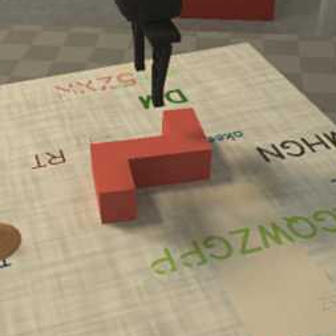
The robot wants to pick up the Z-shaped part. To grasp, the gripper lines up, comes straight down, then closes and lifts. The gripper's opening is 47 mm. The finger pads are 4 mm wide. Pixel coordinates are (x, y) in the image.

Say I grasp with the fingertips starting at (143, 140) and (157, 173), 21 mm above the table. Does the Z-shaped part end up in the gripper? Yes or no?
Yes
